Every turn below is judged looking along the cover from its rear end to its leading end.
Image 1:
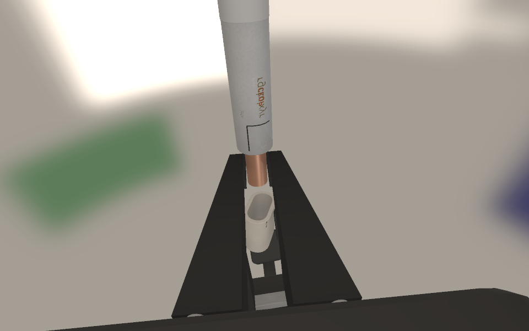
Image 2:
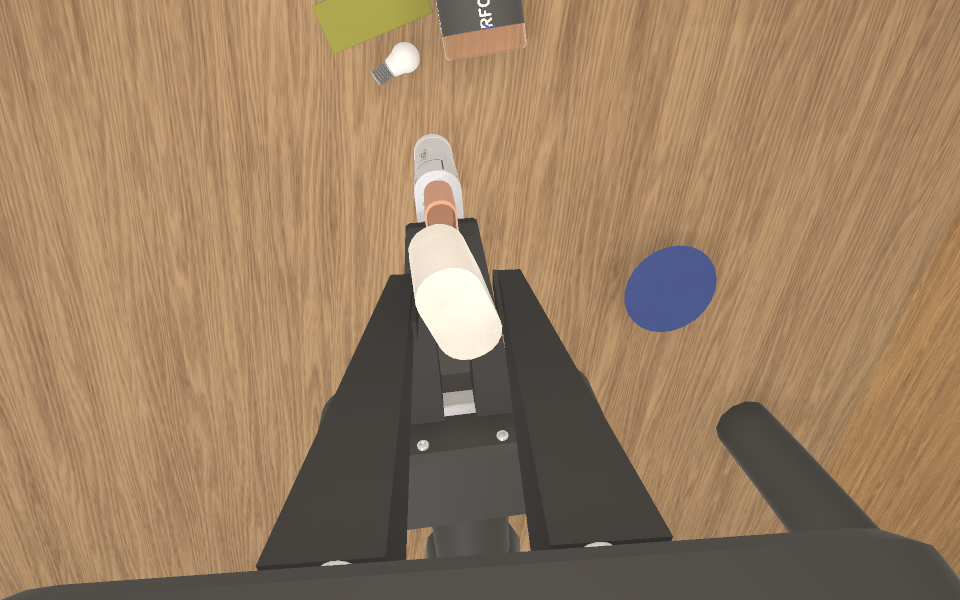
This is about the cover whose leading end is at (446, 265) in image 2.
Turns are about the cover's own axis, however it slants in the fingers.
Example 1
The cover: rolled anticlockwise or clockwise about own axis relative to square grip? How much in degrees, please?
23 degrees anticlockwise
